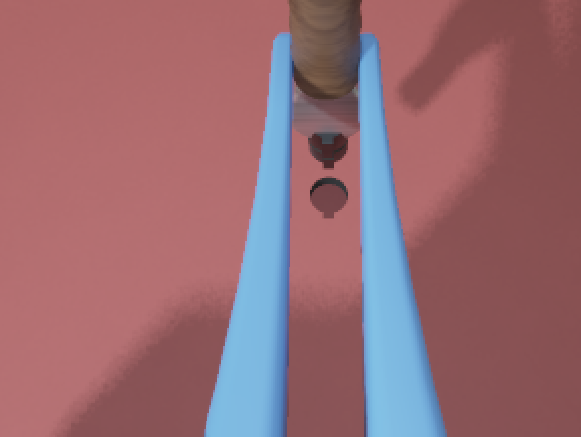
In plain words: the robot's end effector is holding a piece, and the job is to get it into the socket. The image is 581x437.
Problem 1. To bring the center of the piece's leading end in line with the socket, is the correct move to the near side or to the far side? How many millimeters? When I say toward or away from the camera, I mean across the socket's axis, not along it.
Near side, 2 mm

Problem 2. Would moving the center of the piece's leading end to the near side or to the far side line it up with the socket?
Near side

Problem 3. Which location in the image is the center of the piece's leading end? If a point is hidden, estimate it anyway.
x=328, y=146

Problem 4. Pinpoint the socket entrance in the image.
x=328, y=194

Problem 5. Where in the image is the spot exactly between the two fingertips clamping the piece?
x=326, y=41

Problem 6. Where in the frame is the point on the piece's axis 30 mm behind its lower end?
x=325, y=20

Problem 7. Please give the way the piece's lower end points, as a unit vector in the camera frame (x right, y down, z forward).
[0.00, 0.52, 0.86]

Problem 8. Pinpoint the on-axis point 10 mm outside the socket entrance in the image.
x=329, y=166

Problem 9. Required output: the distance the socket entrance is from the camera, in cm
12.9 cm

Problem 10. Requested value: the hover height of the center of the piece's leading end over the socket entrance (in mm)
13 mm

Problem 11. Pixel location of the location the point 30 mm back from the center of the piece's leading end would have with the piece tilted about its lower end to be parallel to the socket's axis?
x=329, y=20

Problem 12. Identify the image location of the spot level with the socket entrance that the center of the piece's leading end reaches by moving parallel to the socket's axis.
x=328, y=184

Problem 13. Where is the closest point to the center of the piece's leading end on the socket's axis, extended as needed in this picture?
x=329, y=157
